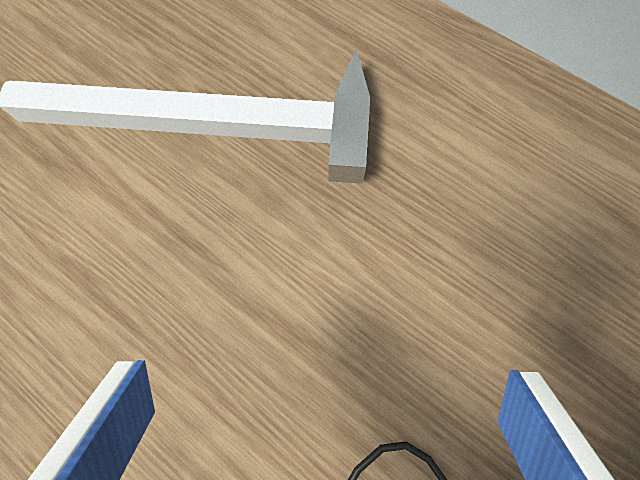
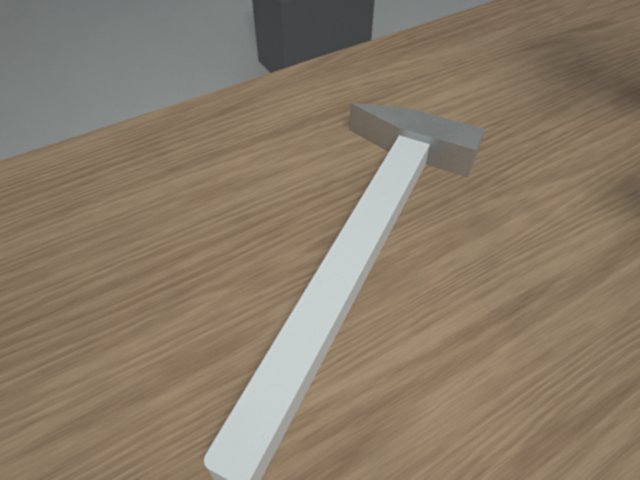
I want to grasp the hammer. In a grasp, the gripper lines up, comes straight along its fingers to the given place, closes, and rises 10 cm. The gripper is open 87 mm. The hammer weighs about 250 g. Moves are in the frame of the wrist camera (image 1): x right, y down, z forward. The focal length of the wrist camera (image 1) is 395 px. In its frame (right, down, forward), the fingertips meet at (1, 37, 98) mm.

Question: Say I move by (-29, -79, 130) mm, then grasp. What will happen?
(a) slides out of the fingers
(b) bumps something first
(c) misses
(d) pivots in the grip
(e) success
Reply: b

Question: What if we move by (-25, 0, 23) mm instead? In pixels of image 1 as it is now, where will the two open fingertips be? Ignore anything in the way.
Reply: (100, 358) and (384, 366)

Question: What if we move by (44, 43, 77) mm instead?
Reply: (324, 418) and (522, 424)

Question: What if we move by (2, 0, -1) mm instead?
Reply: (159, 388) and (513, 398)

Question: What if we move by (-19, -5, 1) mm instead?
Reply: (75, 366) and (422, 375)
